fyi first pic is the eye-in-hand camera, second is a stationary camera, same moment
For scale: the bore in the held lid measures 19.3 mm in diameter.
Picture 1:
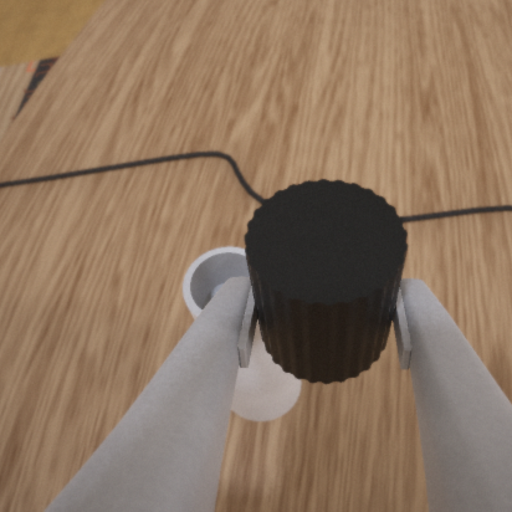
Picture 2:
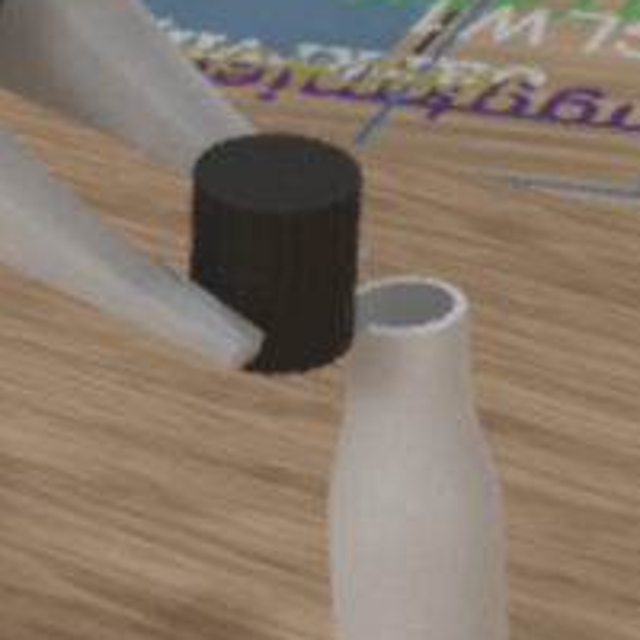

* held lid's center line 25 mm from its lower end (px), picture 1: (326, 239)
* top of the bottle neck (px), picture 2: (403, 304)

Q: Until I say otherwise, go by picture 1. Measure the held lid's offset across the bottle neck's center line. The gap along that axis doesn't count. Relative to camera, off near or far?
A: Near
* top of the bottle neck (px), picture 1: (225, 283)

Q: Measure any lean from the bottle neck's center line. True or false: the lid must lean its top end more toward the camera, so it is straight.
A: True

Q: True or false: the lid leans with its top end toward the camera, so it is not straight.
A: False
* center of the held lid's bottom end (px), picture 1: (325, 325)
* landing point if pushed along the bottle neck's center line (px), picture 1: (324, 331)
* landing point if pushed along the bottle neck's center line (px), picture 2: (272, 349)

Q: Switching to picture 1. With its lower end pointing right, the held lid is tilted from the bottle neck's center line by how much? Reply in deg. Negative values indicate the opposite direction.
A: -1

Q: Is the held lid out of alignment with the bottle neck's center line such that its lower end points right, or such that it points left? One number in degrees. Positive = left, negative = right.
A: 1
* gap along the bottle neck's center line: 2.6 mm
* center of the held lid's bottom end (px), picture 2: (270, 332)
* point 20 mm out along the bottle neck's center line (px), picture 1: (207, 226)
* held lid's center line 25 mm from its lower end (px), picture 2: (277, 177)

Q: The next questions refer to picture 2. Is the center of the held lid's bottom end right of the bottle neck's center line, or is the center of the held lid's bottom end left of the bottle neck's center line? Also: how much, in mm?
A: left, 19.0 mm

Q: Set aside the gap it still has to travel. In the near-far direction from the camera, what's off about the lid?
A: It's too near the camera.
